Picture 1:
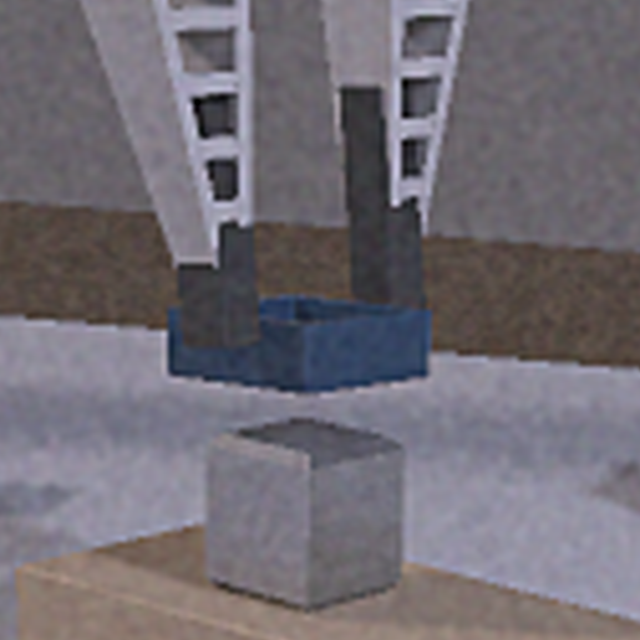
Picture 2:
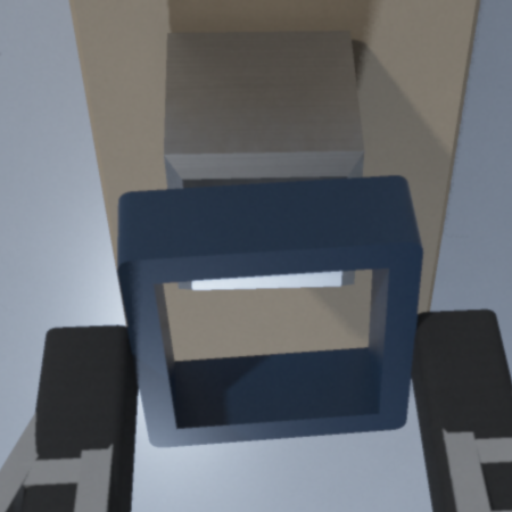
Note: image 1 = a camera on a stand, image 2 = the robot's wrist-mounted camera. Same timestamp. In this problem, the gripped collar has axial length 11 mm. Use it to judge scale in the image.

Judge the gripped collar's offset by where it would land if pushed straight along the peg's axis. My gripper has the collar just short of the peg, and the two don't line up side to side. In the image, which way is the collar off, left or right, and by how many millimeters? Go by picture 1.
Left, 1 mm

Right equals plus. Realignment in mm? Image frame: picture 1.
1 mm

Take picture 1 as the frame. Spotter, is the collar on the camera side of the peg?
No

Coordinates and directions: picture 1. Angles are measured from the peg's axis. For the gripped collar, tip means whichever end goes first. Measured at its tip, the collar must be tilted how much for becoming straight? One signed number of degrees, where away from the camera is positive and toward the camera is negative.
+4°

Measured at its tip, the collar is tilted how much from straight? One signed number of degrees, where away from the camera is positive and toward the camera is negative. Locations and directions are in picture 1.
-4°

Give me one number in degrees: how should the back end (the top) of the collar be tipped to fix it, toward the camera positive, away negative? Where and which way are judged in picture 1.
+4°
